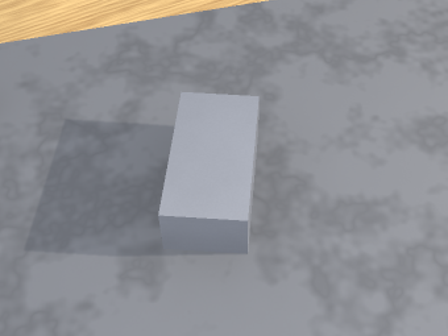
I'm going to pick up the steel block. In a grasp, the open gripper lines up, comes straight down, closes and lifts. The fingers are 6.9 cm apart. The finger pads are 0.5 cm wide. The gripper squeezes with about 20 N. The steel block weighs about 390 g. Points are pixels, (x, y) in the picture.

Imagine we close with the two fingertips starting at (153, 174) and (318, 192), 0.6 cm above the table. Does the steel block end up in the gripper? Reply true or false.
true
